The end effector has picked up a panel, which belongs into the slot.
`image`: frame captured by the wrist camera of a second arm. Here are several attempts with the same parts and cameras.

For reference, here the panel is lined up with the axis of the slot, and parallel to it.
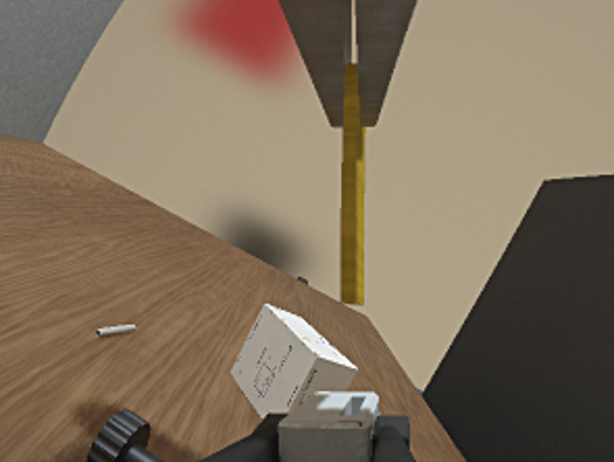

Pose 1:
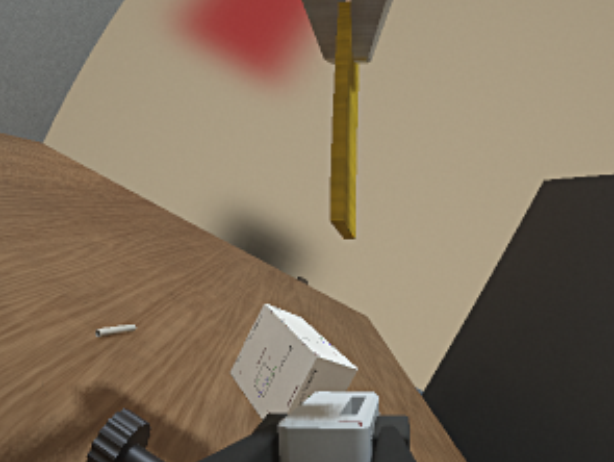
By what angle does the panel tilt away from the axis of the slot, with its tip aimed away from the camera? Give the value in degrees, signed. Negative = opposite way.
0
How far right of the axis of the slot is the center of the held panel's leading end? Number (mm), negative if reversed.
-3
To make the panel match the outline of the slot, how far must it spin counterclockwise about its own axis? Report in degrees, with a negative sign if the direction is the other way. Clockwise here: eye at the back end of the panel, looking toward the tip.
0
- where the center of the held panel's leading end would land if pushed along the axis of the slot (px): (343, 406)
